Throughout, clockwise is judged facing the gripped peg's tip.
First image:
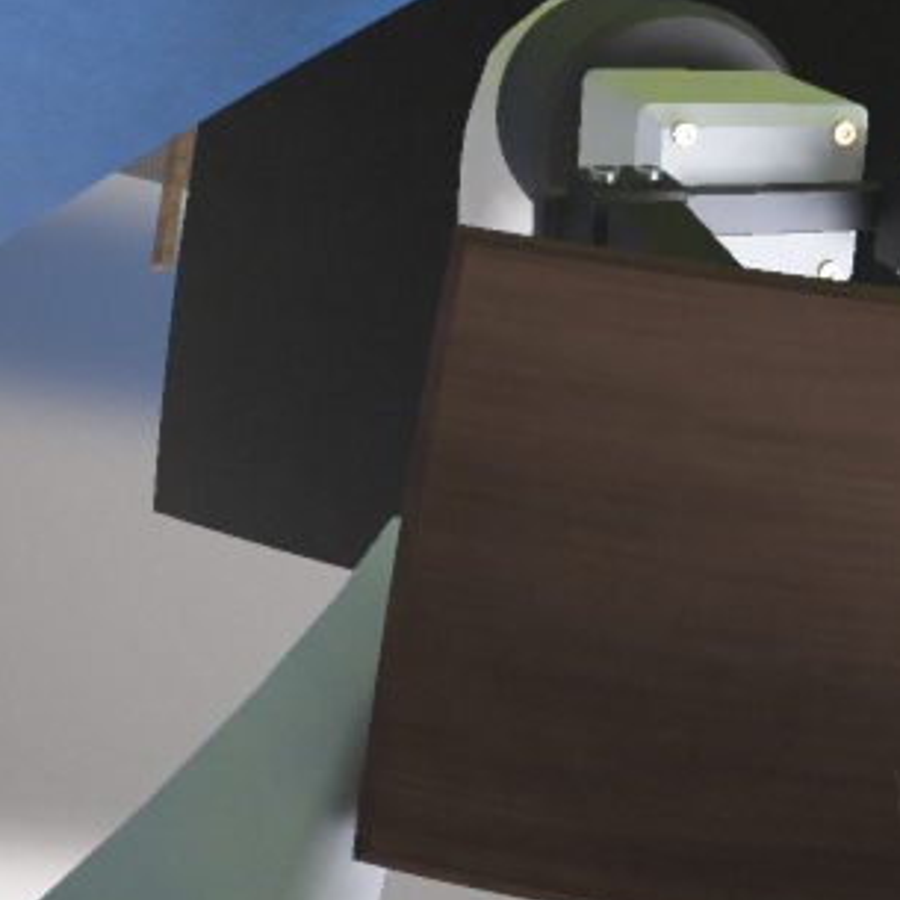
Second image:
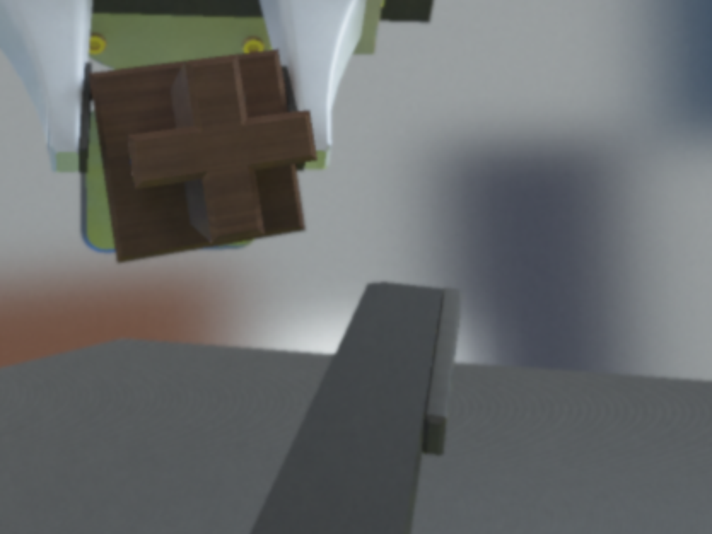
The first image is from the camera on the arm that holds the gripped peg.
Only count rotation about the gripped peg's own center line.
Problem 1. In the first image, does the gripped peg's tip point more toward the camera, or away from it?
Away
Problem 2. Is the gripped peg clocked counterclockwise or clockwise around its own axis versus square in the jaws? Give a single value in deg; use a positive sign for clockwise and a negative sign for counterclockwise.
-8
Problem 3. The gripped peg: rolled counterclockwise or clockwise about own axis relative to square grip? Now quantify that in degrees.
Counterclockwise, 8°
